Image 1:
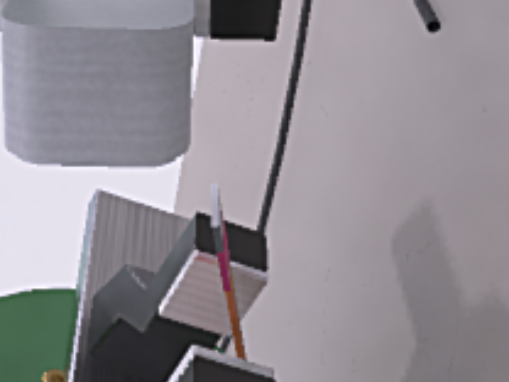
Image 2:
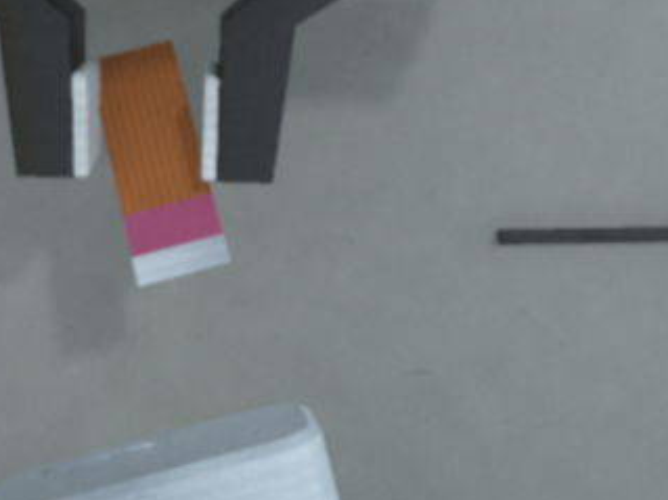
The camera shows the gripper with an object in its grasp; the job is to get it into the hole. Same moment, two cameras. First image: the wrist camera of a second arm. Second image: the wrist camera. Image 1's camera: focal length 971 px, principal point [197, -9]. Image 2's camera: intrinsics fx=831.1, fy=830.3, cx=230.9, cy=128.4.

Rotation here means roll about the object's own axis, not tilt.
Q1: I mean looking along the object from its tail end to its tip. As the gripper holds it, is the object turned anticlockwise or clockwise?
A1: clockwise

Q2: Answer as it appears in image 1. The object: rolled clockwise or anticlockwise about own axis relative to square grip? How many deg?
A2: 3 deg anticlockwise

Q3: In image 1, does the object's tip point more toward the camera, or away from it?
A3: toward

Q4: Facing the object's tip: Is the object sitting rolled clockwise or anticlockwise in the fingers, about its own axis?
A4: anticlockwise

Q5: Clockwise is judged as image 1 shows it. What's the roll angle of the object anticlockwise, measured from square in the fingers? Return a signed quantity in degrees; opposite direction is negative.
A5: 3
